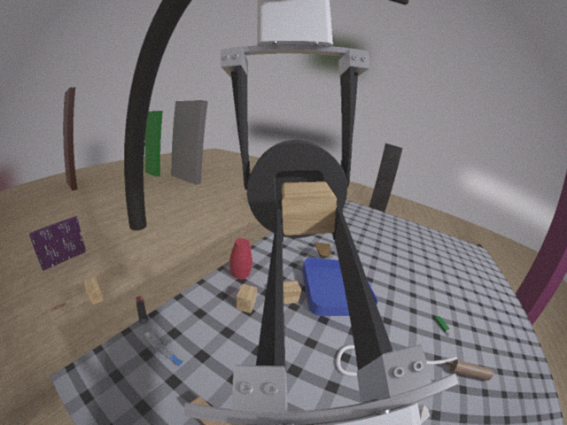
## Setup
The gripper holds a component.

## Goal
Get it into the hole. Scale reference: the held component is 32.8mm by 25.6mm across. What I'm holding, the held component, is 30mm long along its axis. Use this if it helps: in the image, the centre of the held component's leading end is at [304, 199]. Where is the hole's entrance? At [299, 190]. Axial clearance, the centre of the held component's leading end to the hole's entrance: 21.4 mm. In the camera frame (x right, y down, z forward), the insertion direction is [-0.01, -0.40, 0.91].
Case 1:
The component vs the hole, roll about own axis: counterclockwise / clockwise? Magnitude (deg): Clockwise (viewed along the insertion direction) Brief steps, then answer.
Across its leading end, its midline runs from [282, 199] to [326, 198]
Matched to the hole, that would run from [282, 199] to [326, 198]
So it's rolled about 0°
Answer: 0 degrees

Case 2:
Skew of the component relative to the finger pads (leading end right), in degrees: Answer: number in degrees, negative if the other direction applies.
0

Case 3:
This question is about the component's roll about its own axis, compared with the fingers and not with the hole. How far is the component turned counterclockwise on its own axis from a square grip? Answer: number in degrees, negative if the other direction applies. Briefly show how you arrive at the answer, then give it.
Across its leading end, its midline runs from [282, 199] to [326, 198]
Square in the fingers, that would run from [282, 199] to [326, 198]
So it's rolled about 0°
Answer: 0
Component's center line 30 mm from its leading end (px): [309, 216]
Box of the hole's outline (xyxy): [274, 171, 322, 208]
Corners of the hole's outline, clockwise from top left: [274, 172], [322, 171], [321, 207], [276, 208]
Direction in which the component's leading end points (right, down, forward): [-0.01, -0.40, 0.91]
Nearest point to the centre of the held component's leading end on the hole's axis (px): [301, 199]
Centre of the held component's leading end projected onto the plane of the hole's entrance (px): [302, 190]
